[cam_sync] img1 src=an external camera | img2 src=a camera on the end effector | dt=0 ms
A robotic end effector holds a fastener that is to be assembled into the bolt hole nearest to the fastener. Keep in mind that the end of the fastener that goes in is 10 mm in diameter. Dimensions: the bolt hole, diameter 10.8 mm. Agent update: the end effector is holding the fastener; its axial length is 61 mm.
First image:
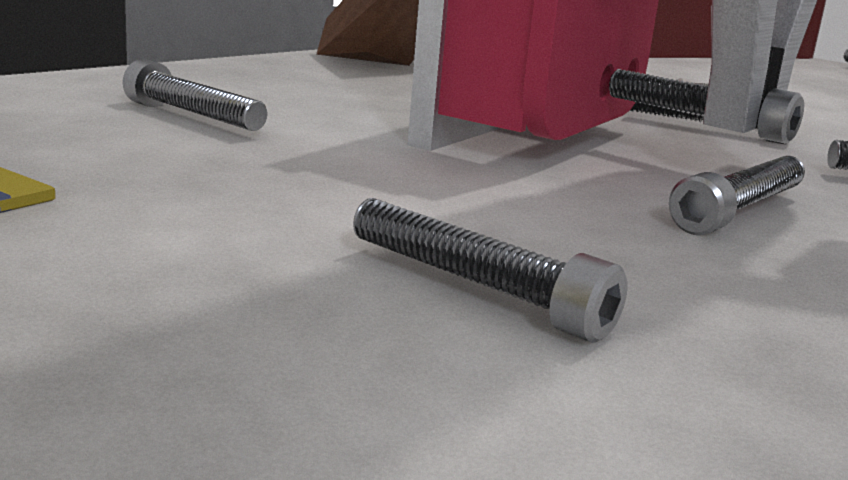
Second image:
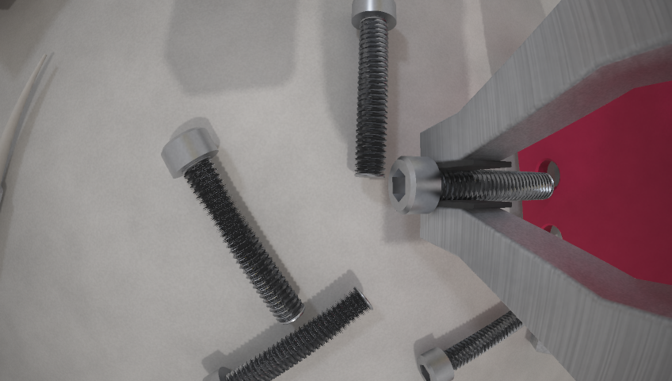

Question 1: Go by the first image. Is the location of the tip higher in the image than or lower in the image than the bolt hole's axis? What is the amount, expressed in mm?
0.3 mm higher
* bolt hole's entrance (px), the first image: (606, 82)
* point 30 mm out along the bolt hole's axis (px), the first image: (693, 98)
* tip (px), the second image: (544, 186)
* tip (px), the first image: (615, 82)
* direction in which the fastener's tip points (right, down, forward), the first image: [-0.76, -0.28, 0.58]
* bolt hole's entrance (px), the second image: (547, 175)
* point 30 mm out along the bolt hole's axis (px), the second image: (491, 185)

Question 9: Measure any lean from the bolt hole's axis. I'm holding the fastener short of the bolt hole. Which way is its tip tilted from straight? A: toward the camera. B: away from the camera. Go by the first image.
B

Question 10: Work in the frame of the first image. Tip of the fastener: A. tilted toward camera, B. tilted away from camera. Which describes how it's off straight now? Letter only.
B
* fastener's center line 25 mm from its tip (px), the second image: (499, 185)
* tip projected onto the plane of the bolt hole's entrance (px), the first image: (610, 82)
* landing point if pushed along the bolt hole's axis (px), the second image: (547, 185)
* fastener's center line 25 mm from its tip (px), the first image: (683, 96)

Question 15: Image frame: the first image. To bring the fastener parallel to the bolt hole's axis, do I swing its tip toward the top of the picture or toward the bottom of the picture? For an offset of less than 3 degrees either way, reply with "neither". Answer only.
neither

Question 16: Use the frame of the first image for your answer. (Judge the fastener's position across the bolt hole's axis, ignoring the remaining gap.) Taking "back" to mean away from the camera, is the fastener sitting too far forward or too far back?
too far back

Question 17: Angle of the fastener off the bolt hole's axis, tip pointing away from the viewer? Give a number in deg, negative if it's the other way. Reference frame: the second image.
1
